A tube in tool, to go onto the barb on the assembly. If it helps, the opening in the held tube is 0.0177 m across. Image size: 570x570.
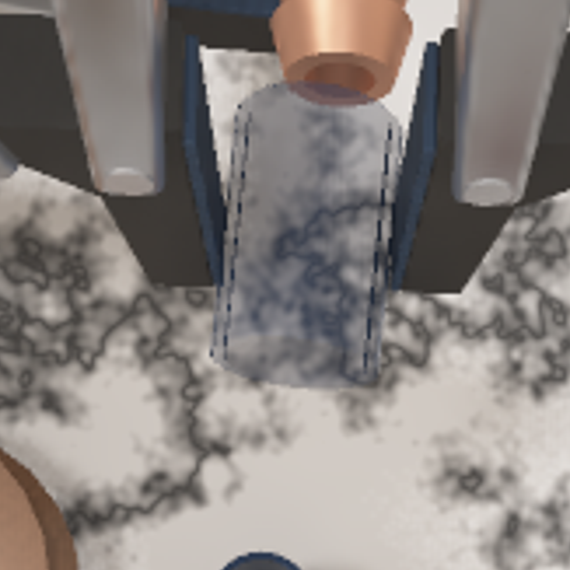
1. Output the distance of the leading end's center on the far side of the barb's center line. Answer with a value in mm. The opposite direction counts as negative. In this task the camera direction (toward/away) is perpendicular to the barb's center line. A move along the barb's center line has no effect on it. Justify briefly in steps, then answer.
Leading end at (319, 128), barb at (340, 80)
Gap along the axis ≈ 5.4 mm
Pushed straight on, it lands at (321, 82)
Its miss has a component of 2.3 px away from the camera
Scale that way ≈ 4.07 px/mm
Offset = 2.3 / 4.07 = 0.6 mm
Final answer: 0.6
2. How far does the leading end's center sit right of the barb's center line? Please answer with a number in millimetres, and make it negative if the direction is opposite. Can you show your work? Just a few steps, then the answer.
Leading end at (319, 128), barb at (340, 80)
Gap along the axis ≈ 5.4 mm
Pushed straight on, it lands at (321, 82)
Its miss has a component of 18.8 px left
Scale that way ≈ 8.21 px/mm
Offset = 18.8 / 8.21 = 2.3 mm
Final answer: -2.3
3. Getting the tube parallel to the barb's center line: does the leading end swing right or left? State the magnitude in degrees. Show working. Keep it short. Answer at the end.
Leading end at (319, 128)
20 mm back along its center line: (302, 290)
If it were straight, that would be at (313, 295)
The difference has a component of 11.0 px left
At about 8.12 px/mm, that's 11.0 / 8.12 = 1.4 mm
Its back end leans asin(1.4 / 20) = 4° that way, so its leading end points right
Final answer: left, 4°
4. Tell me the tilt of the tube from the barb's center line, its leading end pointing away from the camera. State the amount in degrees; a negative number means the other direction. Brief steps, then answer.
Leading end at (319, 128)
20 mm back along its center line: (302, 290)
If it were straight, that would be at (313, 295)
The difference has a component of 3.1 px towards the camera
At about 2.43 px/mm, that's 3.1 / 2.43 = 1.3 mm
Its back end leans asin(1.3 / 20) = 4° that way, so its leading end points away from the camera
Final answer: 4
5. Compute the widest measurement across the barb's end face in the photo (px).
110 px
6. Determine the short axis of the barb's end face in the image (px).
55 px
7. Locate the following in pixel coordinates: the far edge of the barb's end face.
(338, 106)
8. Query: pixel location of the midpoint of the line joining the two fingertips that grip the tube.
(307, 249)
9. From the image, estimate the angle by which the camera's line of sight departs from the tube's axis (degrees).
63°
